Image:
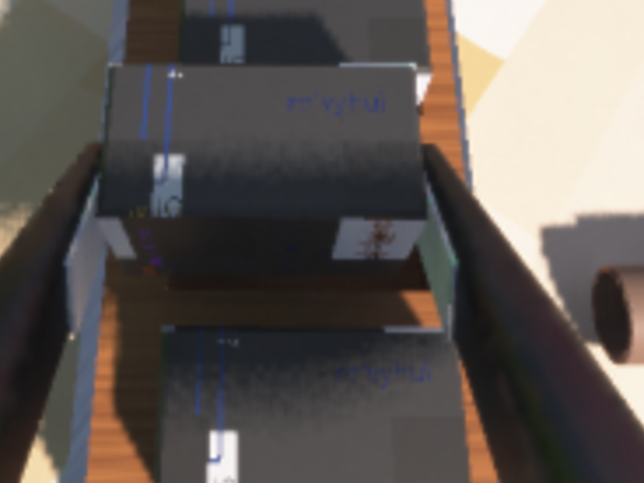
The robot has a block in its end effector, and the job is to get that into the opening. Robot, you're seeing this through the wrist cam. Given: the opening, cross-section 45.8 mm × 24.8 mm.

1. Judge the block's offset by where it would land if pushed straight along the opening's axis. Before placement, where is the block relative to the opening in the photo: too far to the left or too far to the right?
It's too far to the left.

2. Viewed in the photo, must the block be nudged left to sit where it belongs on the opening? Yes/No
No

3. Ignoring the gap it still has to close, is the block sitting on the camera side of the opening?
Yes

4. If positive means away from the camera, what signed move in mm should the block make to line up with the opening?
+1 mm

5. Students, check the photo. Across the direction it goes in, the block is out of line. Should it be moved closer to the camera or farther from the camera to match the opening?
Farther
